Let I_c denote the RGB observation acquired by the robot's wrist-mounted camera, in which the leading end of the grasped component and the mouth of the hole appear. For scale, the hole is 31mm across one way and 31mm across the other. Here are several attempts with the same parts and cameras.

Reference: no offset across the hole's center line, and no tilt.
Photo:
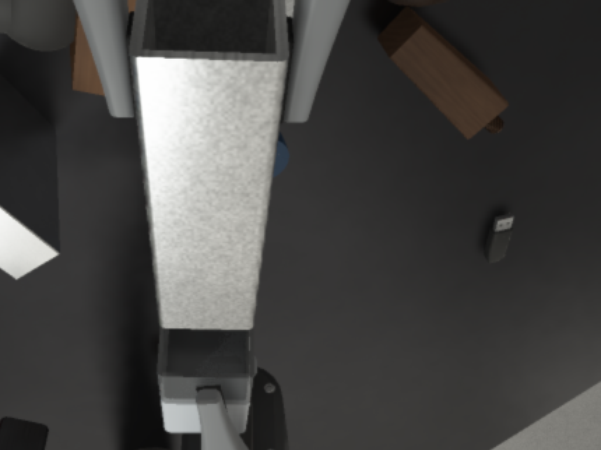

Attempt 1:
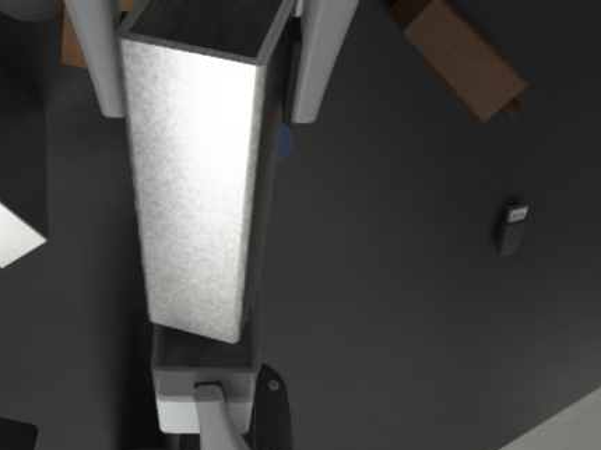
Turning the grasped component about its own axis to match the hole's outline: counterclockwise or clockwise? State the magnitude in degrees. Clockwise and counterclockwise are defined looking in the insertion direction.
16° counterclockwise
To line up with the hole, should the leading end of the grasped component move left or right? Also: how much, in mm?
0 mm
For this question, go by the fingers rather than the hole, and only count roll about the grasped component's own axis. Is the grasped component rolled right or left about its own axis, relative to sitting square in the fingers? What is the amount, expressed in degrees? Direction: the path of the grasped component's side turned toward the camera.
16° left
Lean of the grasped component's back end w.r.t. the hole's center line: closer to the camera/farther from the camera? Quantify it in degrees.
2° farther
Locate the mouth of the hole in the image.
(206, 326)
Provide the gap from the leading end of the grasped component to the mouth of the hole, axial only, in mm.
9

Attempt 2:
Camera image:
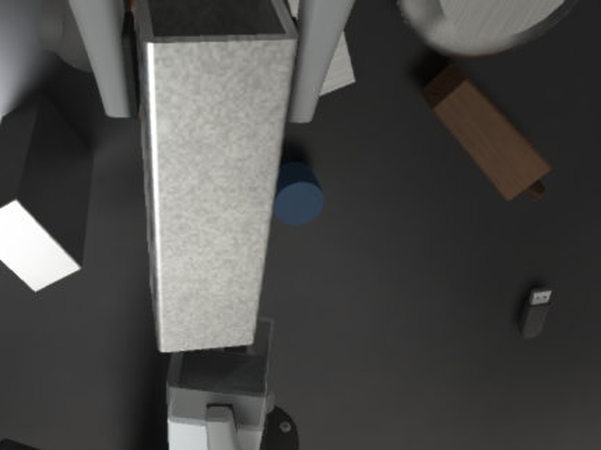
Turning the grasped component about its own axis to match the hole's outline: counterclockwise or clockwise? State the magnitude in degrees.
15° clockwise
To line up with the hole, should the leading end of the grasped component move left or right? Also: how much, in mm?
8 mm right
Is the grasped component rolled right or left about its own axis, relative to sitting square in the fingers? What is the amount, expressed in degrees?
9° right
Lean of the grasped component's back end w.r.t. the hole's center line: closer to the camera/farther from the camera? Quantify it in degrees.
0°
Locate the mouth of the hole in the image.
(223, 350)
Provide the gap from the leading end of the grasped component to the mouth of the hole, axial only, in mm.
20

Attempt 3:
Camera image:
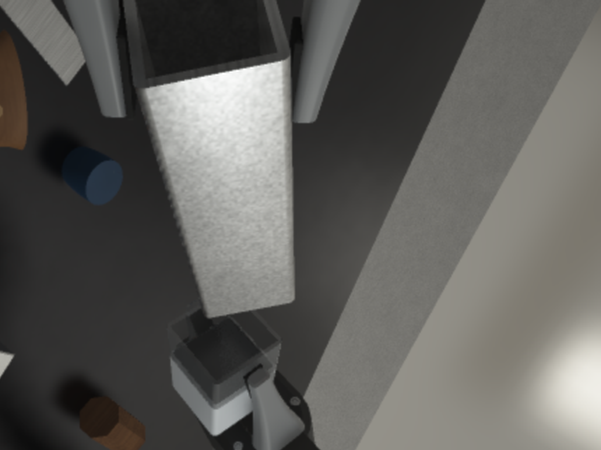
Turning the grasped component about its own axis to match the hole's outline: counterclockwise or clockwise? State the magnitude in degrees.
29° counterclockwise
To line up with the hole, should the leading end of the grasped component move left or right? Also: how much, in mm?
5 mm left
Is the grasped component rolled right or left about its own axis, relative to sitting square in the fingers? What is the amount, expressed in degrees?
9° right
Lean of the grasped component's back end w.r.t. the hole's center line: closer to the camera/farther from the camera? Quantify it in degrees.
7° closer
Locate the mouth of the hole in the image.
(224, 333)
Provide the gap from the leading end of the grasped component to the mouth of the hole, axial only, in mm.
48

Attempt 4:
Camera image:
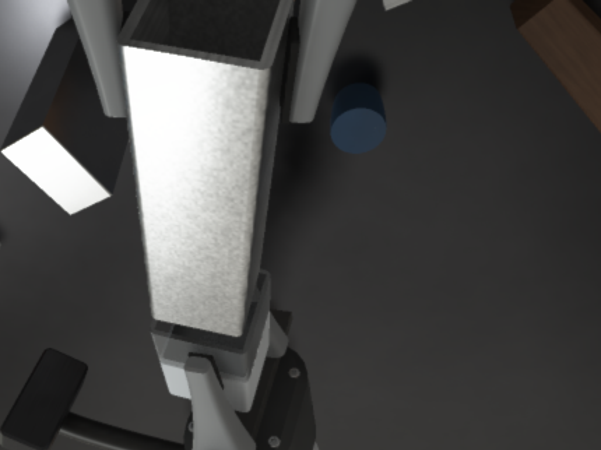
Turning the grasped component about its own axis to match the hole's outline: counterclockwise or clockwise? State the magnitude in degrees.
3° clockwise
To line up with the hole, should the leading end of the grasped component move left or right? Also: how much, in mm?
1 mm right
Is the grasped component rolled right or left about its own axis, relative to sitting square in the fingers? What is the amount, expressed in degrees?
13° left
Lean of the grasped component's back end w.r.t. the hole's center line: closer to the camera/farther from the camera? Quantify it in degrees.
2° farther
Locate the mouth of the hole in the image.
(211, 301)
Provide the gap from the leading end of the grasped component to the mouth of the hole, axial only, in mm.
10

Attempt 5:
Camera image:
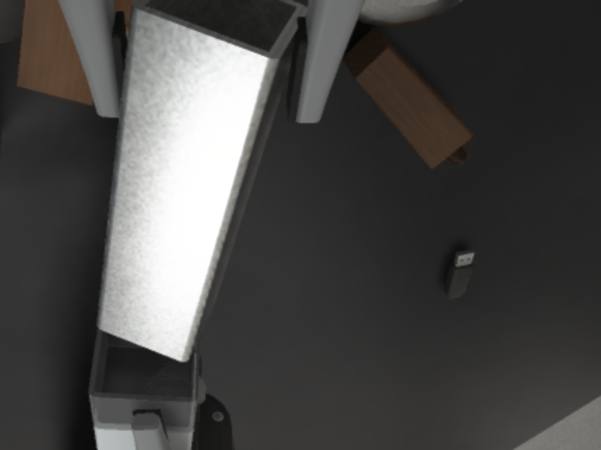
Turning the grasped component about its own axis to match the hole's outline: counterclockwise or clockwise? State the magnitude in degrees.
18° counterclockwise
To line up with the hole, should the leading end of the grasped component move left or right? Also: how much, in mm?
3 mm left
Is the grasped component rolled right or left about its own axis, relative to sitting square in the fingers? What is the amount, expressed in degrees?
17° left
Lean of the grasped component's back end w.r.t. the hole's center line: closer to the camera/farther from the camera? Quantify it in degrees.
5° farther
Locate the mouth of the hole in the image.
(147, 353)
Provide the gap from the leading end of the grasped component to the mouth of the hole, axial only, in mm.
15

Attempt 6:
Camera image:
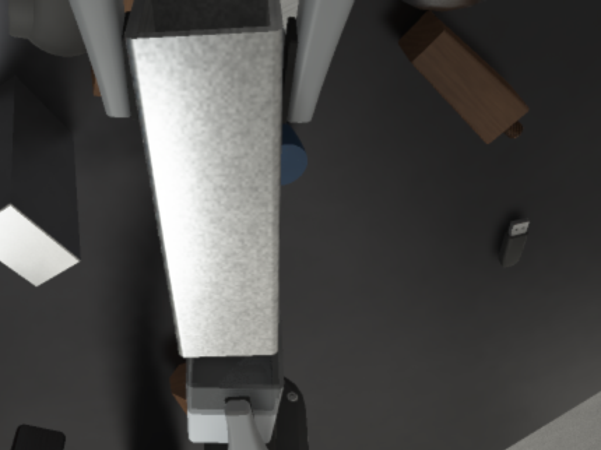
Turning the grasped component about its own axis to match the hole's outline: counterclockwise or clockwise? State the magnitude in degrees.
0°
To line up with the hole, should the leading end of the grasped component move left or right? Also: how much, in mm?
3 mm right
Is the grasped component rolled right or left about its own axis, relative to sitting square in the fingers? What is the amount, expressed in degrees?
0°
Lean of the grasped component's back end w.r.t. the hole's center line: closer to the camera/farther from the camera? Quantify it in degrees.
9° farther
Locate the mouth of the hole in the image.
(235, 345)
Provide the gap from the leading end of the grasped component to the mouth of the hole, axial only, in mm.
29
